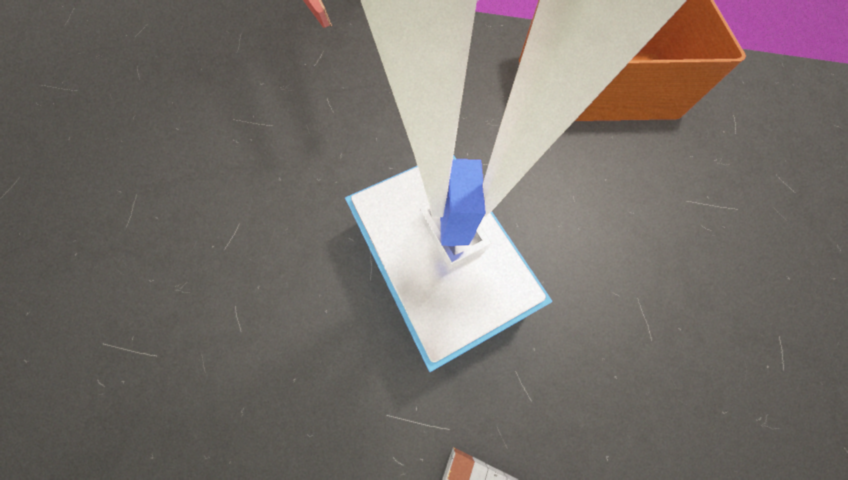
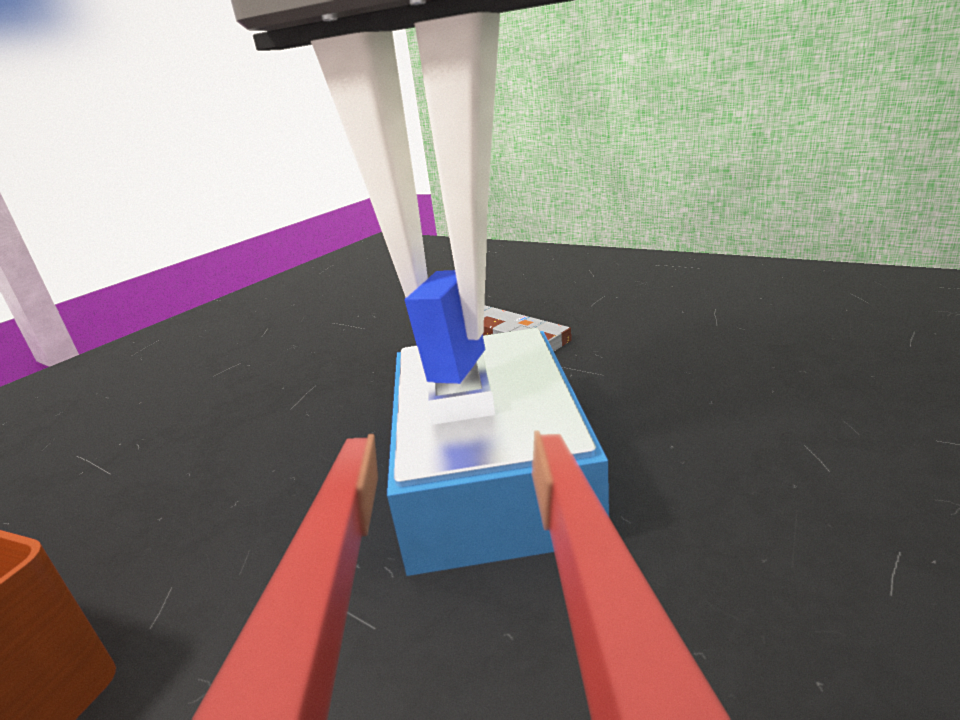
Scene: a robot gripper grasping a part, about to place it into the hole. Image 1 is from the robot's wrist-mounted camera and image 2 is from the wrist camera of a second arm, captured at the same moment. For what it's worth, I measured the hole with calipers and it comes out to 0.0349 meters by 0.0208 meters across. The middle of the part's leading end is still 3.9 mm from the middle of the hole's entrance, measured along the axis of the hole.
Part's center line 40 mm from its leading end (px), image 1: (466, 186)
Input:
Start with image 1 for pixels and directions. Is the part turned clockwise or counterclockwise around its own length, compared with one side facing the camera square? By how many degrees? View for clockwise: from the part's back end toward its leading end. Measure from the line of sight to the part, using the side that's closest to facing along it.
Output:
Counterclockwise, 19 deg
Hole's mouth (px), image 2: (456, 373)
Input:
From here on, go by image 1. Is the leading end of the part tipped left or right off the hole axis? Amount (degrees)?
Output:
Left, 3 deg
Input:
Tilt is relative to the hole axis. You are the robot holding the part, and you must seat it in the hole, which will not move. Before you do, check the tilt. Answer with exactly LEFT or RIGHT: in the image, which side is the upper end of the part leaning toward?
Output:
RIGHT
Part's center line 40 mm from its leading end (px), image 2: (438, 286)
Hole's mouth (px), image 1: (454, 224)
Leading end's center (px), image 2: (457, 366)
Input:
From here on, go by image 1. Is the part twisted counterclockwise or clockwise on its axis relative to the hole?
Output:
Clockwise
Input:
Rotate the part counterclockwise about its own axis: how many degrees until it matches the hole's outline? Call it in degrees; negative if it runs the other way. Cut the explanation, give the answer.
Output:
28
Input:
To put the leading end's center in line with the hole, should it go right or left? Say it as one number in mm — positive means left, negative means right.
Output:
-0.7
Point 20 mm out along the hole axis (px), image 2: (450, 335)
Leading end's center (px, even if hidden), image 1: (453, 223)
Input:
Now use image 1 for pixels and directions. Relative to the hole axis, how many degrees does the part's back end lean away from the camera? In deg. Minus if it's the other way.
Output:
3
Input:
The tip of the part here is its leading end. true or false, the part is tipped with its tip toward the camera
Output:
true
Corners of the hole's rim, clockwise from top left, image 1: (426, 209), (455, 196), (483, 240), (453, 255)
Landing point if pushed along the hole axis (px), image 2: (458, 373)
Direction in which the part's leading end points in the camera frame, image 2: [0.19, 0.87, 0.46]
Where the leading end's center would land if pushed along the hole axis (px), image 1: (453, 225)
